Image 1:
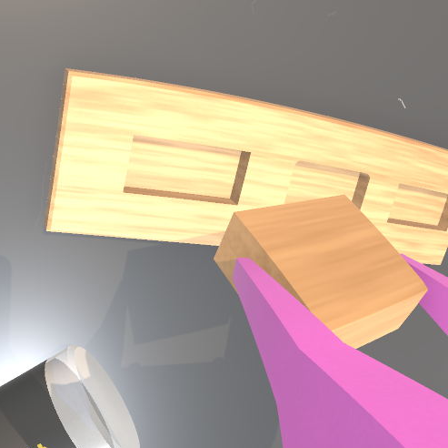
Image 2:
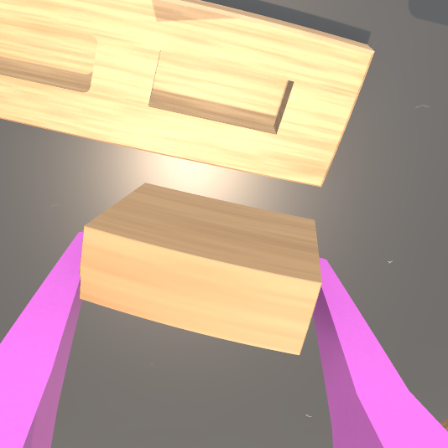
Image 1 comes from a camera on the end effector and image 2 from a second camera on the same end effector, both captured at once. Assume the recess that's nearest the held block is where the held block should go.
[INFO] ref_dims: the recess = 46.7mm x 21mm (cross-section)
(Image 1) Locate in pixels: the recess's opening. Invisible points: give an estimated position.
x=189, y=171

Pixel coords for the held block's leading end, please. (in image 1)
x=284, y=224

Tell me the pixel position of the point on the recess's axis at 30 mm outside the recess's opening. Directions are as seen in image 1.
x=223, y=202

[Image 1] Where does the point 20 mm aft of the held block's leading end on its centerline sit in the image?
x=332, y=283

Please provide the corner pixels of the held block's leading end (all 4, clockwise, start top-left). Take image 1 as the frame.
x=233, y=211, x=344, y=194, x=322, y=234, x=213, y=258

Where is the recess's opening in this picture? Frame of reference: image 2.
x=220, y=93

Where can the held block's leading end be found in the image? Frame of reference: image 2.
x=222, y=230

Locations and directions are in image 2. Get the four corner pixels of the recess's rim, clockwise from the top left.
x=160, y=50, x=294, y=81, x=276, y=134, x=148, y=106

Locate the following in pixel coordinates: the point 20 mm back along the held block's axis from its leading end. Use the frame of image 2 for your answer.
x=207, y=262

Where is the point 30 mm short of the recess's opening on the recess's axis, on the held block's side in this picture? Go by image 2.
x=224, y=133

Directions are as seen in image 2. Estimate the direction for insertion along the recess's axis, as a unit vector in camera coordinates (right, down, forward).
[0.00, -0.43, 0.90]

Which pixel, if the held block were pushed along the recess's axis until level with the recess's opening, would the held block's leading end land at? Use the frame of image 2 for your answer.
x=216, y=114

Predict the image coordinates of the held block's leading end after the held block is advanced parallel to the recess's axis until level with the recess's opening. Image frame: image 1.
x=192, y=150

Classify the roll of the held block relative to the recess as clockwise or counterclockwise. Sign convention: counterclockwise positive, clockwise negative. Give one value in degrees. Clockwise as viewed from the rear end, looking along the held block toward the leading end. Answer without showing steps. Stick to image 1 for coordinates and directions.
5

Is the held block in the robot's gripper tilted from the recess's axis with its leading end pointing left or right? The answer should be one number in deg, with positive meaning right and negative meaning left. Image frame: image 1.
-14

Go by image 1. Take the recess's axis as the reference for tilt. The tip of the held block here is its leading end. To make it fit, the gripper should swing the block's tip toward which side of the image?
Right

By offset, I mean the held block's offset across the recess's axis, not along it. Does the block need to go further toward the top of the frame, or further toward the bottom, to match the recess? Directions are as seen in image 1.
Further toward the bottom

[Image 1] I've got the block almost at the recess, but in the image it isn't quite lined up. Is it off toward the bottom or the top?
top

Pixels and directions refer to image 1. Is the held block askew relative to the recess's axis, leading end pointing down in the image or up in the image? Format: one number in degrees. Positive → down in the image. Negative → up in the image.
-18

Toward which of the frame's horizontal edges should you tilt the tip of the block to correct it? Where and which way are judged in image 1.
Toward the bottom edge
